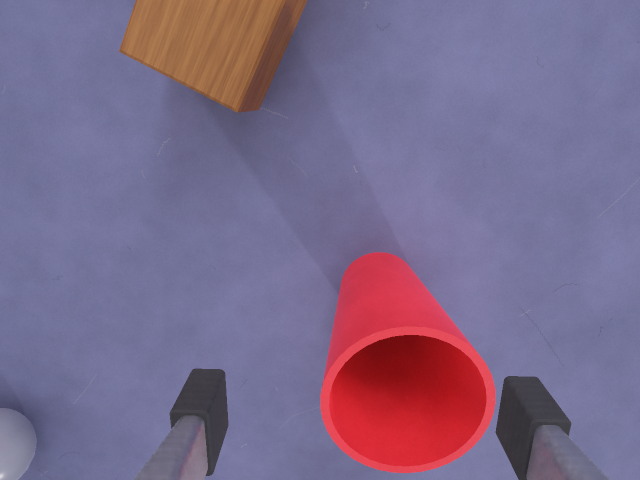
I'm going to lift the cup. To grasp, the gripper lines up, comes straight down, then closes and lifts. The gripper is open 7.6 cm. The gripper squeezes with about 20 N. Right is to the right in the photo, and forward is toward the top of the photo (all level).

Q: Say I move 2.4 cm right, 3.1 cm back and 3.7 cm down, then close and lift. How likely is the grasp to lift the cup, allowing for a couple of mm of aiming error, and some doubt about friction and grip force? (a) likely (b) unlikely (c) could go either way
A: b

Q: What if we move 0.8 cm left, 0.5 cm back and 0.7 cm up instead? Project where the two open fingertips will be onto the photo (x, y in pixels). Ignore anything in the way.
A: [193, 430] and [476, 438]

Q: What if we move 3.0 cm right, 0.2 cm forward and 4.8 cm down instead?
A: [333, 315] and [533, 319]

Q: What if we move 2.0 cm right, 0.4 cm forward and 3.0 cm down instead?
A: [304, 332] and [527, 337]

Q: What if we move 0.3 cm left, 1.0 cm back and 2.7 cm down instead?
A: [237, 371] and [457, 376]

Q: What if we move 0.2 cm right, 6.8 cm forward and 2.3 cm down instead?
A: [235, 144] and [504, 148]

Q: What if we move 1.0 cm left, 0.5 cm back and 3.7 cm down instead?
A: [224, 343] and [433, 348]
